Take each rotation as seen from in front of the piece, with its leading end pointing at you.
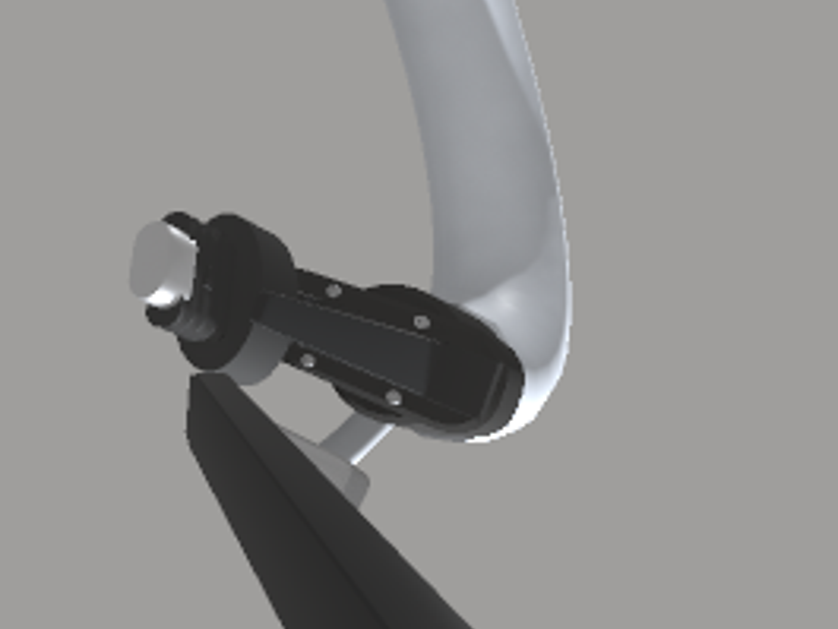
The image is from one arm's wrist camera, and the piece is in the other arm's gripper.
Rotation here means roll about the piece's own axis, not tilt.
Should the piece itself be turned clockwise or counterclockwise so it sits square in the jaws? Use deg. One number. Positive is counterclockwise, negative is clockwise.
-18
